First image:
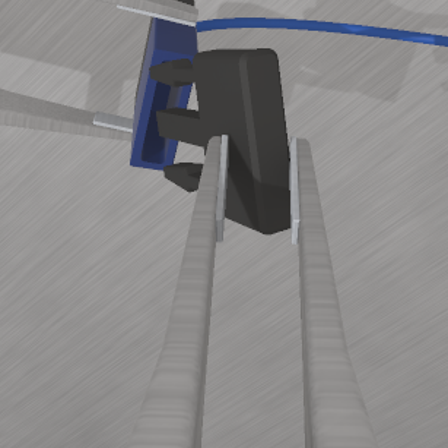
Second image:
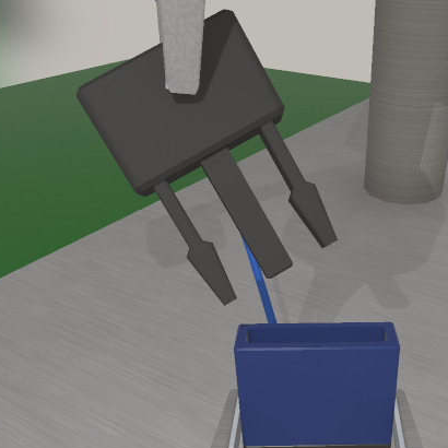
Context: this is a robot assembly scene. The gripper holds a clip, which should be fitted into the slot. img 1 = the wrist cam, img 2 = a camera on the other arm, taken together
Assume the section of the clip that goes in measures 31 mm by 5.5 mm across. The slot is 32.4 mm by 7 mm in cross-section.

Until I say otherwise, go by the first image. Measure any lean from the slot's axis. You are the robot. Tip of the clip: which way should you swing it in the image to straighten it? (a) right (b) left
a
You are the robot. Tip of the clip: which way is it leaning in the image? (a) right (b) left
b
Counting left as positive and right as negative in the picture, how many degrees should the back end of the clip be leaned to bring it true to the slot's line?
22.9°
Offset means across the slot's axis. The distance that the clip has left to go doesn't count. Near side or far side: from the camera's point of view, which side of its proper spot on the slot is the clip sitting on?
Near side
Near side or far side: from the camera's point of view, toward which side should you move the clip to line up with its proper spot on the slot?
Far side
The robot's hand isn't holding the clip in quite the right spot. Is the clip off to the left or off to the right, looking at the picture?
It's off to the right.
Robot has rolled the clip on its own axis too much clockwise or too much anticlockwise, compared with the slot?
anticlockwise
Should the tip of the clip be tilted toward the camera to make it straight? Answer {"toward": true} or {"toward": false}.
{"toward": true}
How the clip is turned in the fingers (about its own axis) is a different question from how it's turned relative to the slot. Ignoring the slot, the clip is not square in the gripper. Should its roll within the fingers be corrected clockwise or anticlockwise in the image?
Clockwise
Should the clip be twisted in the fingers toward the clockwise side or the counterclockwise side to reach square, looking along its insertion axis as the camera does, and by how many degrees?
the clockwise side, 9.4 degrees
